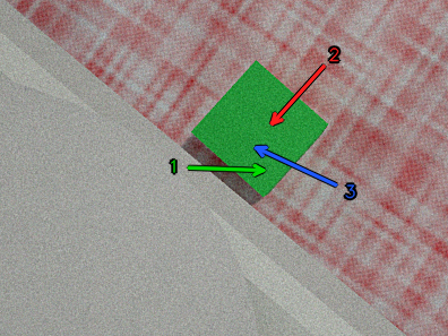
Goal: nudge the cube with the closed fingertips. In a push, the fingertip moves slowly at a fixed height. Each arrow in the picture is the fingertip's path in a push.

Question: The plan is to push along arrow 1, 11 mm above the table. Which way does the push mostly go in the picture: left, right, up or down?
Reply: right

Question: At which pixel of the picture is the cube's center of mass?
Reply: [262, 133]

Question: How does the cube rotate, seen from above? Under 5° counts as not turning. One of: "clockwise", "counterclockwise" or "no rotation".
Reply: counterclockwise
